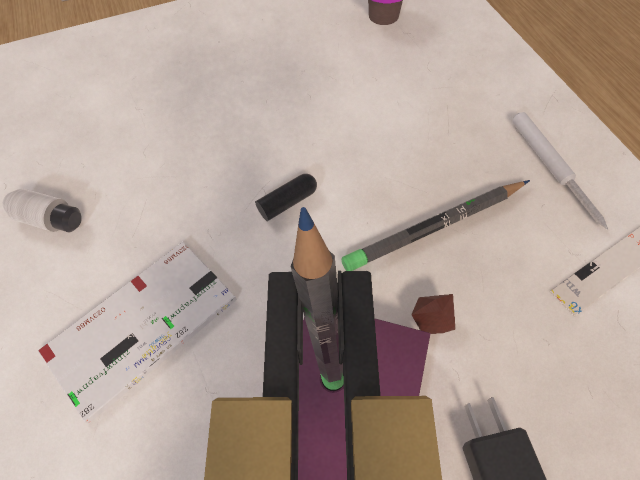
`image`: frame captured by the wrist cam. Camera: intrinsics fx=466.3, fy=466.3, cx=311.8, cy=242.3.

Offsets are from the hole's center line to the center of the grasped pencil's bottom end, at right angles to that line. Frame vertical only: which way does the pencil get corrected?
Toward the top
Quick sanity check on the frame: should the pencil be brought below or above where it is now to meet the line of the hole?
Above
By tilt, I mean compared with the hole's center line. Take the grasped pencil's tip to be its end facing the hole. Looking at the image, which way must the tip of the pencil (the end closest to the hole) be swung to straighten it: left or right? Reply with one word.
left
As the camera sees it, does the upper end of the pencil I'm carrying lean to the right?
No
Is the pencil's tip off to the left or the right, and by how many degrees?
The right, 2°
